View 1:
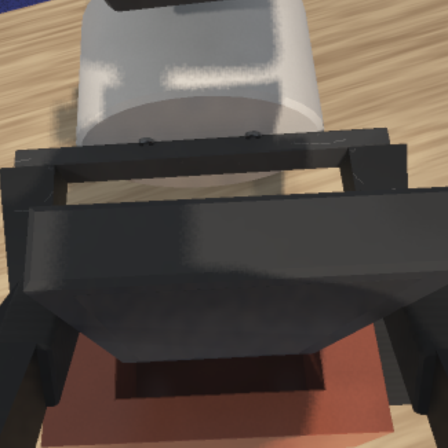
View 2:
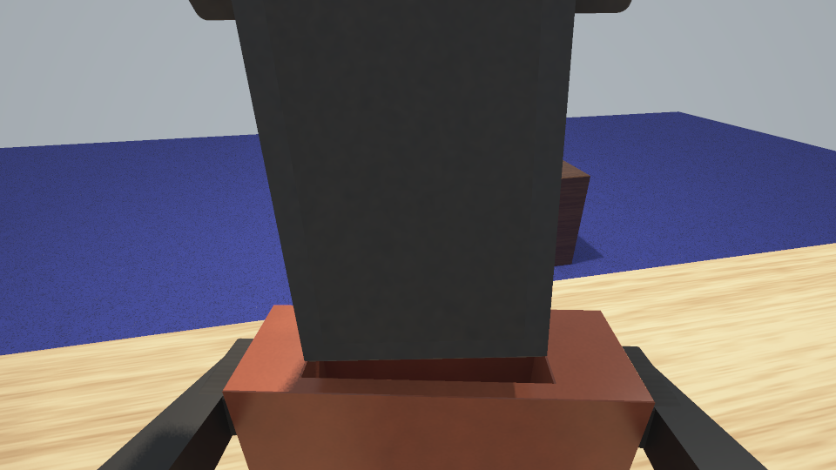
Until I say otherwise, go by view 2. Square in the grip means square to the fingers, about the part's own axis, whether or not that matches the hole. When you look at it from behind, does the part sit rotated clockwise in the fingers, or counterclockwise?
counterclockwise
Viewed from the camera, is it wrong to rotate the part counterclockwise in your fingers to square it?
Yes
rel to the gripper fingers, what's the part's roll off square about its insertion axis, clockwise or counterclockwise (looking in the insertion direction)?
counterclockwise
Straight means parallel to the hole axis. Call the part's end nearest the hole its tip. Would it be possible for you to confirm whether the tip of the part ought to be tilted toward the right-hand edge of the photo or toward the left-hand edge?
It ought to be tilted toward the left-hand edge.
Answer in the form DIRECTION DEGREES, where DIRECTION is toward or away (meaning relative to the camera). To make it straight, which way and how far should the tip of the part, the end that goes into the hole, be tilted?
away 6
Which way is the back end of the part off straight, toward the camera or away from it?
Away from the camera, by 6°.
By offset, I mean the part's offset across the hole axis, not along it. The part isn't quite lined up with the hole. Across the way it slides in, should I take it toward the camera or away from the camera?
away
